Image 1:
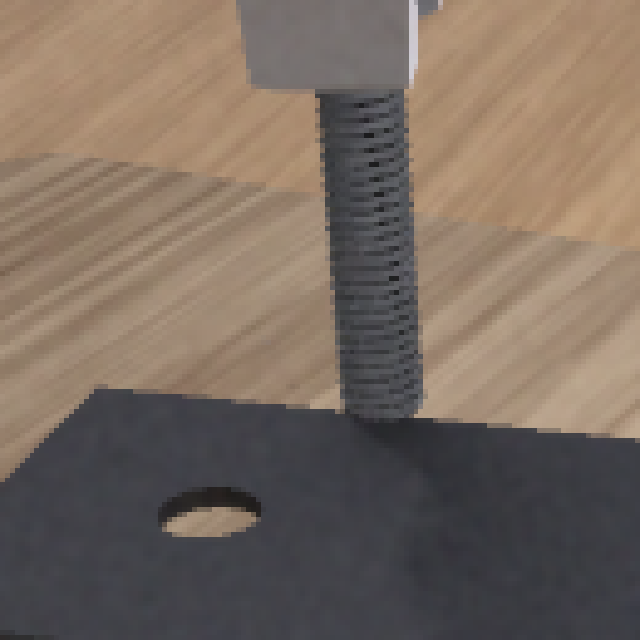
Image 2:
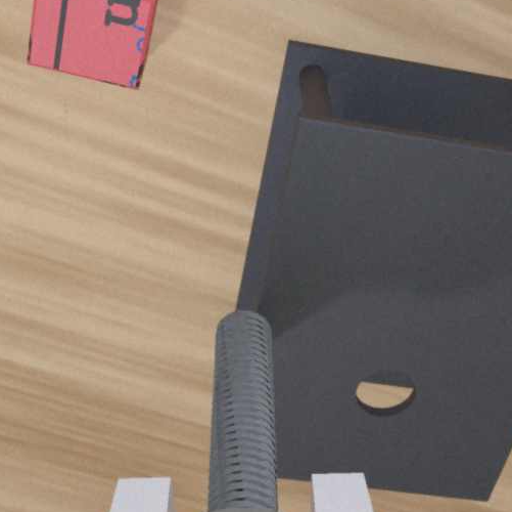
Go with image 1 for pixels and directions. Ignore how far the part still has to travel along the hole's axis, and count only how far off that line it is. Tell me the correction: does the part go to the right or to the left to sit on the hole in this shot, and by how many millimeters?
To the left, 20 millimeters

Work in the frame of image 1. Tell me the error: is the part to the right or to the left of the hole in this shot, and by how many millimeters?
To the right, 20 millimeters

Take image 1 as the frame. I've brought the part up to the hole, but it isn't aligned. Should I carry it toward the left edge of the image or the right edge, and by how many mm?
The left edge, 20 mm

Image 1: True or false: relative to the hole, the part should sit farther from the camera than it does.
False

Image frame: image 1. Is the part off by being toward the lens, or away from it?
Away from the lens, 23 mm.

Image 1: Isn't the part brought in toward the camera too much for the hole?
No
